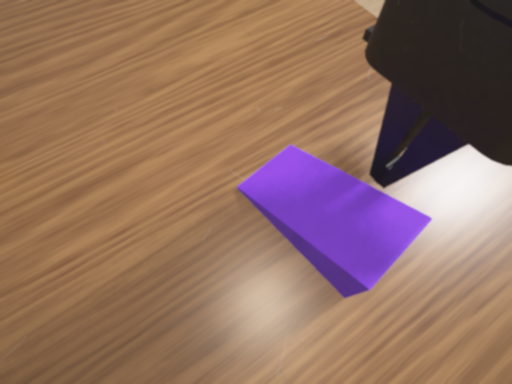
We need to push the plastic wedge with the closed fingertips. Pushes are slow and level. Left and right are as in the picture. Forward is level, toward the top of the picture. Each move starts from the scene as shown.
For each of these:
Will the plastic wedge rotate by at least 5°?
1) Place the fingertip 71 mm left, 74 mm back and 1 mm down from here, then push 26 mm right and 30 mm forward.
No
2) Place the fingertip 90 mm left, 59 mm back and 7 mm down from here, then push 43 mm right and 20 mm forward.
No
